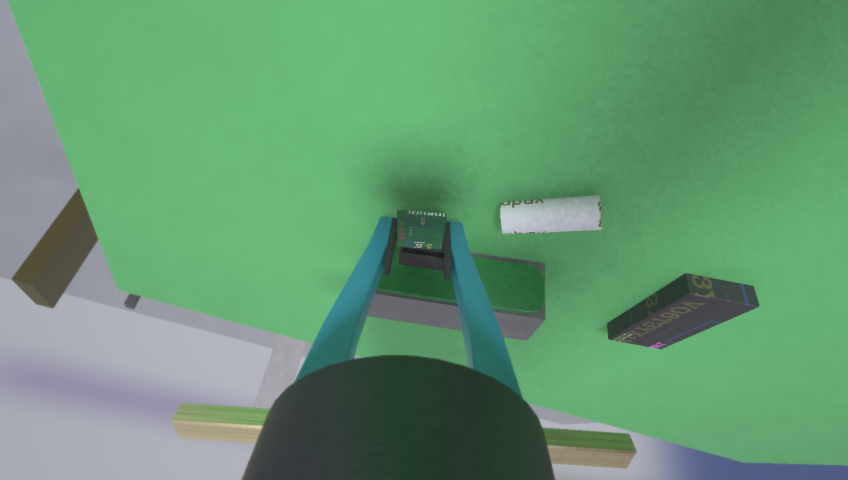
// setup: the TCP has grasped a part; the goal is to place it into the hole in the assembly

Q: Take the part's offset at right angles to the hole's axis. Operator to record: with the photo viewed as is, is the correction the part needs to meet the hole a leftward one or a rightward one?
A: Rightward
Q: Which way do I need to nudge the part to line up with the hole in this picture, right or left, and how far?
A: Right, 3.1 mm
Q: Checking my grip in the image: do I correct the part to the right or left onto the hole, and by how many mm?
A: Right, 3.1 mm
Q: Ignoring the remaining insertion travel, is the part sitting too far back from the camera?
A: No.
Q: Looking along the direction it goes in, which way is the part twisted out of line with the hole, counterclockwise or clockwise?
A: It's twisted 5° counterclockwise out of line.
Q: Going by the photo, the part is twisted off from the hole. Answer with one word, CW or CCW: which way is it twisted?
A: CCW
